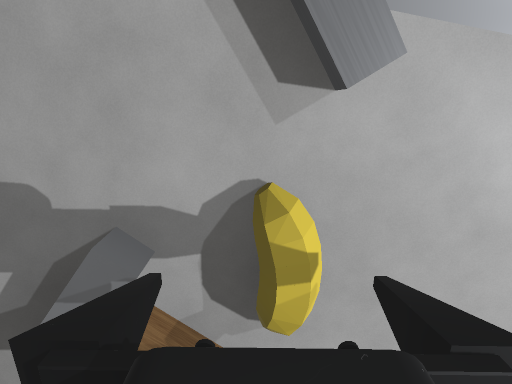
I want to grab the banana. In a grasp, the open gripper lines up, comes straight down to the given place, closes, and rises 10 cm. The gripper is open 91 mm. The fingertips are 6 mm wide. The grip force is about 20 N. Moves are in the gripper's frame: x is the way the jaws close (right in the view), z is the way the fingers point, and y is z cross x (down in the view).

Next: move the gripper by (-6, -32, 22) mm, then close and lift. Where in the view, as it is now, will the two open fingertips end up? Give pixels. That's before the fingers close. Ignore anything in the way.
(158, 192) and (352, 194)

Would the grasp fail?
Yes

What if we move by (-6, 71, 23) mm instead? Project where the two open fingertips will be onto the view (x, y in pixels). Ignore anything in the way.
(174, 361) and (332, 363)

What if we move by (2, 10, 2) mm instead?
(169, 295) and (373, 298)

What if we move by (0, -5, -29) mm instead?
(132, 317) and (408, 320)

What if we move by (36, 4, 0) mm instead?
(245, 288) and (455, 290)

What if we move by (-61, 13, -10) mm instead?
(7, 317) and (229, 319)
